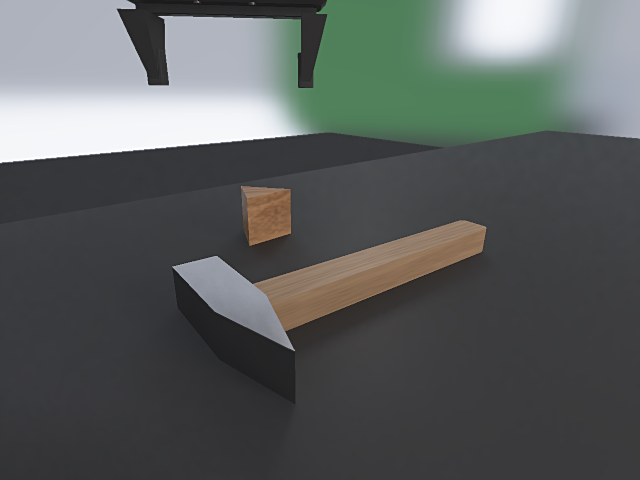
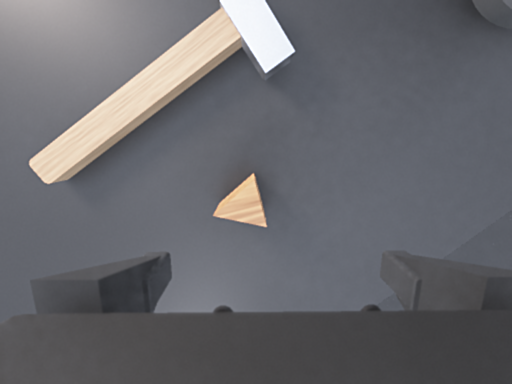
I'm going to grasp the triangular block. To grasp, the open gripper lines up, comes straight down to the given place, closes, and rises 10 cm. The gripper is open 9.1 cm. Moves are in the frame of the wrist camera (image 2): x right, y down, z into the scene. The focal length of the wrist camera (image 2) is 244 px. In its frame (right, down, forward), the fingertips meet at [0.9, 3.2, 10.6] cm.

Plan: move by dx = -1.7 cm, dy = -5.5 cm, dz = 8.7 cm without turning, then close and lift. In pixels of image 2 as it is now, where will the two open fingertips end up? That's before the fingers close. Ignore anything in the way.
[188, 162] and [303, 162]

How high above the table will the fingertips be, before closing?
1.4 cm

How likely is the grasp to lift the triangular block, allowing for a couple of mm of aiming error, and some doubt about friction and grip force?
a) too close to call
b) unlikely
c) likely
b

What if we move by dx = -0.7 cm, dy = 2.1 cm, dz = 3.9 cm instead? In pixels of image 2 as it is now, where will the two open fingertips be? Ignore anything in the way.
[181, 282] and [335, 281]

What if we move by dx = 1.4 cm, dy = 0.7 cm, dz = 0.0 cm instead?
[204, 280] and [412, 279]
